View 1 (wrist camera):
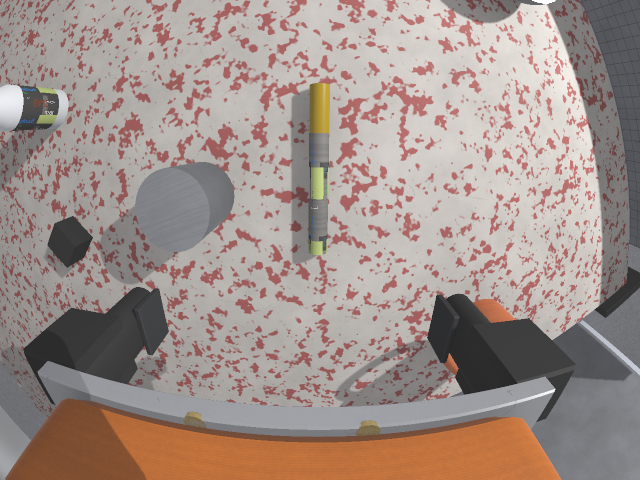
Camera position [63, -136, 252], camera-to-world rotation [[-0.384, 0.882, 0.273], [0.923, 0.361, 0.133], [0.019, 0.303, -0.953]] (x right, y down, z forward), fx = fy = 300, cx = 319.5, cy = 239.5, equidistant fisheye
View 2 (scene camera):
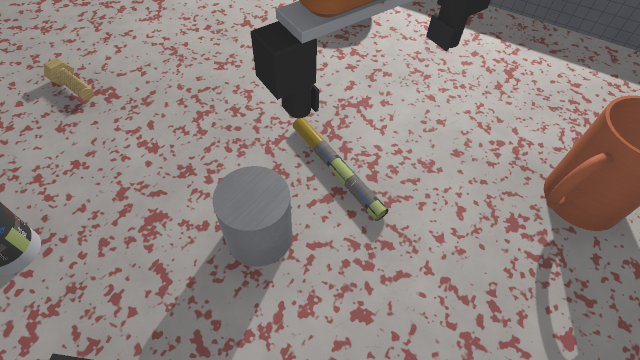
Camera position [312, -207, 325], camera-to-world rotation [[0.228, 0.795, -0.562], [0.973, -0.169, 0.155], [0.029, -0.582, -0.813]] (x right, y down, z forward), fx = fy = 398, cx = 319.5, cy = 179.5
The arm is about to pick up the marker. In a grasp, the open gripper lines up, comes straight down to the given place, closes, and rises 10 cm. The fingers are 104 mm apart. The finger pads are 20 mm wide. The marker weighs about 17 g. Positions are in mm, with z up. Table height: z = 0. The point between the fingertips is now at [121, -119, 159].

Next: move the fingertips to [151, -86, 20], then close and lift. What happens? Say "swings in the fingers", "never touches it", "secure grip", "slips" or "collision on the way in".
never touches it
